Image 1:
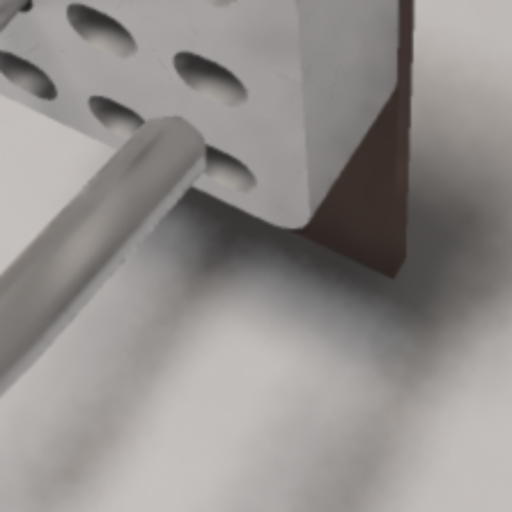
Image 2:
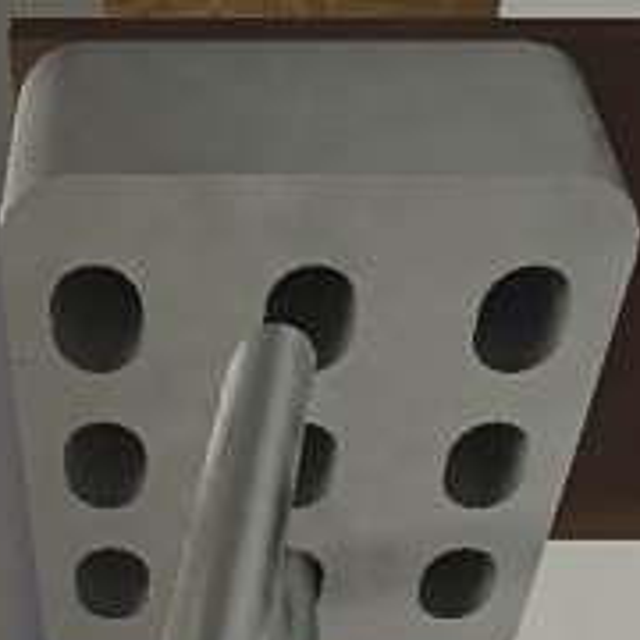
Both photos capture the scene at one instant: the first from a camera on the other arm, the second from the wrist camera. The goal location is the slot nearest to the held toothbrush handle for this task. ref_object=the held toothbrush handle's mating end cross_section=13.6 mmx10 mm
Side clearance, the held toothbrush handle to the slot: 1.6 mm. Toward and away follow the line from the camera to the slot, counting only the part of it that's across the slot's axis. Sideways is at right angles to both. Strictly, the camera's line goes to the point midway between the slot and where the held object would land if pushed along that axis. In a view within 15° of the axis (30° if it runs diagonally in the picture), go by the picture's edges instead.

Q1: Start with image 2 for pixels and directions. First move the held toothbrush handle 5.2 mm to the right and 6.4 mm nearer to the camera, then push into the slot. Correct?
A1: Not yet. That move goes the wrong way. Swing the held toothbrush handle's tail end 10 degrees to the right, pivoting on its leading end. Twist it 25 degrees anticlockwise, as seen from its tail end. Move the held toothbrush handle 5.2 mm to the right and 6.4 mm further from the camera. Then slide it straight in.
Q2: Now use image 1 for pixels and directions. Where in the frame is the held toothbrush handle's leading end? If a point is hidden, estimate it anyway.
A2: (187, 133)
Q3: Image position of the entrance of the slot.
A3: (210, 79)
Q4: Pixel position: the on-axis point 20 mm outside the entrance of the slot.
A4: (151, 157)
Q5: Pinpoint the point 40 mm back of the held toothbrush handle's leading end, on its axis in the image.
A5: (46, 286)
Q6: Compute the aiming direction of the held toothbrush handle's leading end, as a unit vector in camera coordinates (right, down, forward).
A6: [0.49, -0.54, 0.69]
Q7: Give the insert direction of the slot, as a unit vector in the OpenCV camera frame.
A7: [0.48, -0.66, 0.58]
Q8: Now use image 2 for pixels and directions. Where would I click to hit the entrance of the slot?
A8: (309, 321)
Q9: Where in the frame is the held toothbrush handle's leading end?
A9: (274, 351)
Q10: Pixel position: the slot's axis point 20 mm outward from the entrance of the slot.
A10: (319, 407)
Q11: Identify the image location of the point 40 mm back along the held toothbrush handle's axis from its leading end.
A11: (231, 561)
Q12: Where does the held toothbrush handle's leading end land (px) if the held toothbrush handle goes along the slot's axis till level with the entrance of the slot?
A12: (269, 284)
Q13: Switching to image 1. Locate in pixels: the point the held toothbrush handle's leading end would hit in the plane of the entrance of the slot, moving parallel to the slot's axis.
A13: (233, 71)
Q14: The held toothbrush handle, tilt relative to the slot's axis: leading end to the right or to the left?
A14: right
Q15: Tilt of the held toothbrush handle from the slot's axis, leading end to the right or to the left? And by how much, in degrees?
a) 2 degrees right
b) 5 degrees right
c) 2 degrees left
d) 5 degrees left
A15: b
